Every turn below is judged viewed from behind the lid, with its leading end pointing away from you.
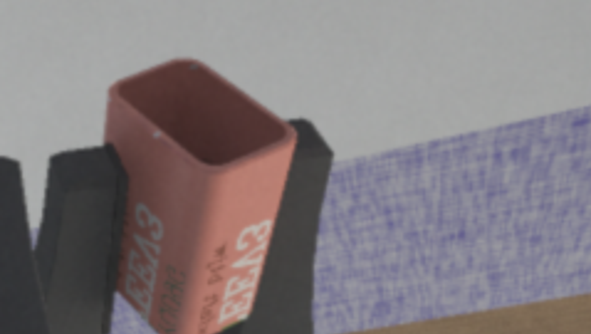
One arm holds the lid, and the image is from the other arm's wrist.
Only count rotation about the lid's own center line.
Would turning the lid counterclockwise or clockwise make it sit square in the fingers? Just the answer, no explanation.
counterclockwise
